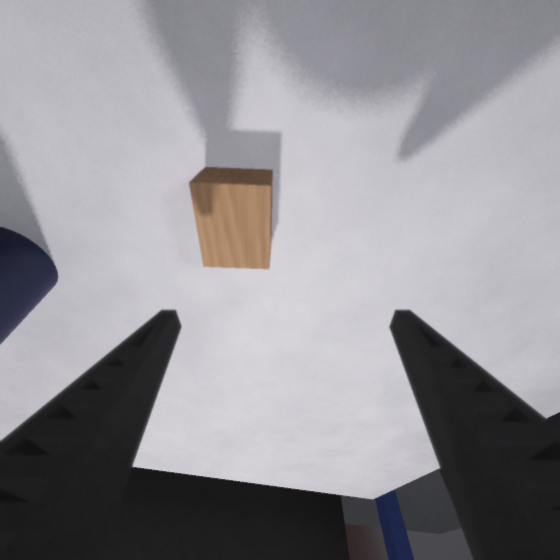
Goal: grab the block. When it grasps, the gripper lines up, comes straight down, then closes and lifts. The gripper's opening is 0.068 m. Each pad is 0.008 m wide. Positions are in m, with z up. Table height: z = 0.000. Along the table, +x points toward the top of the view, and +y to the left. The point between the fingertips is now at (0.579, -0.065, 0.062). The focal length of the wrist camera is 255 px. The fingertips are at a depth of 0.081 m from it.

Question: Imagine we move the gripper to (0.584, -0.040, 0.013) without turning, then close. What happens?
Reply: It's held firmly, and lifts cleanly.
